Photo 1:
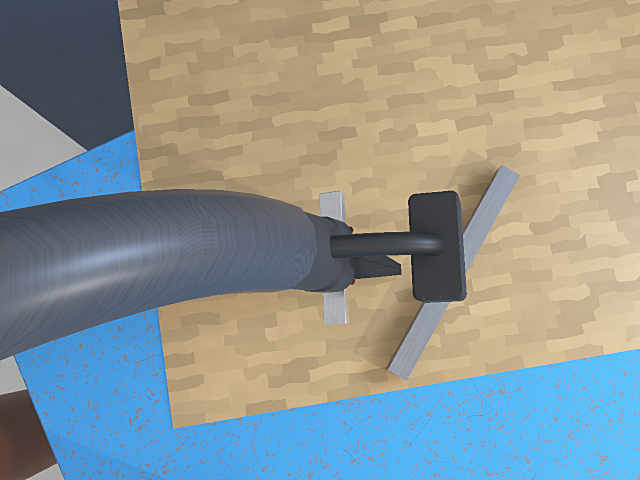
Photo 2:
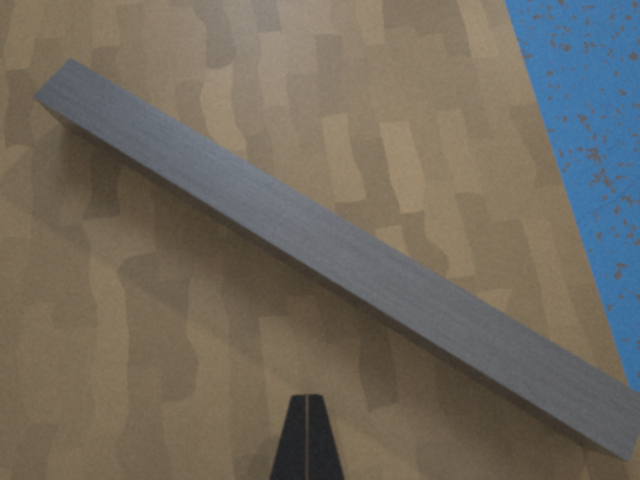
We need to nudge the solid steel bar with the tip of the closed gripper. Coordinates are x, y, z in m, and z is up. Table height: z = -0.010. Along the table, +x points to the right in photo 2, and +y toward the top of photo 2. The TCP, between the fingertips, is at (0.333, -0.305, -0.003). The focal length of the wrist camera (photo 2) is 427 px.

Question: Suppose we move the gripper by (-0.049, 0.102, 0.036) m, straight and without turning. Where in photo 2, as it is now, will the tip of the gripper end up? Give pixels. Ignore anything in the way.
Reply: (129, 9)

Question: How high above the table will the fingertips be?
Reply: 0.043 m

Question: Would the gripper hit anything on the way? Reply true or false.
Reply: false

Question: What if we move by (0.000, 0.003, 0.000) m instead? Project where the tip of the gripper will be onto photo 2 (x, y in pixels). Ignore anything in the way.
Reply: (307, 388)

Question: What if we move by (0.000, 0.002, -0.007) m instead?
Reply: (307, 391)
